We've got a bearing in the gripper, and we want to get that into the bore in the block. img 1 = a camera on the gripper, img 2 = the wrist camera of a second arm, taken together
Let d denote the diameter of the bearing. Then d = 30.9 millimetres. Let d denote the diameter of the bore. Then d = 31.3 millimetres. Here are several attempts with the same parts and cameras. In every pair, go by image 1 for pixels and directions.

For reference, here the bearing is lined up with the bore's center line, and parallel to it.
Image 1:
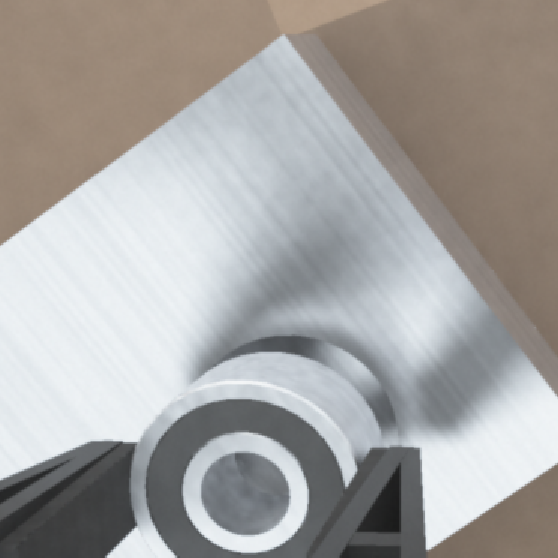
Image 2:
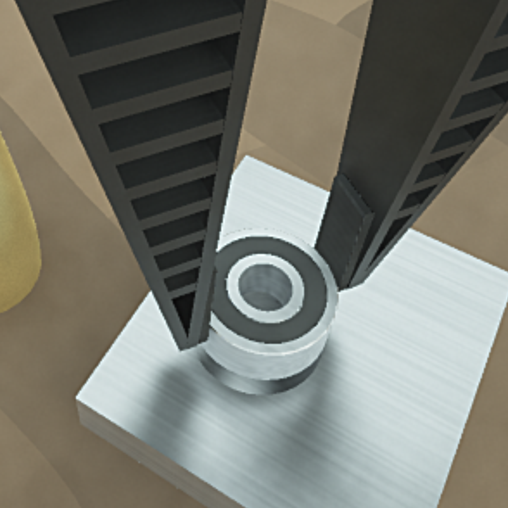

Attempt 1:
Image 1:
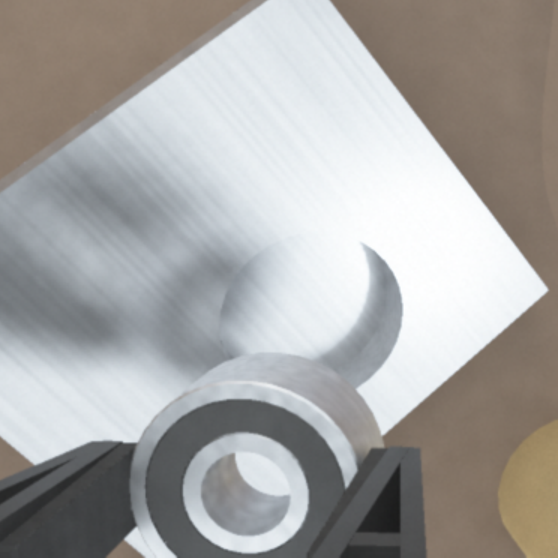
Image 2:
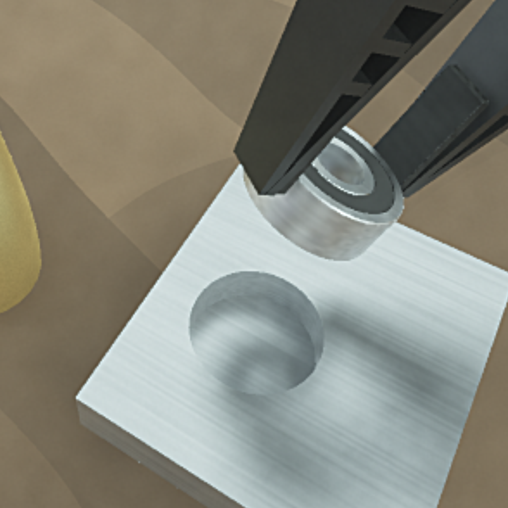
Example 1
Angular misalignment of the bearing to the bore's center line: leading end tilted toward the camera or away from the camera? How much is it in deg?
Away, 13.8 degrees
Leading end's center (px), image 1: [276, 456]
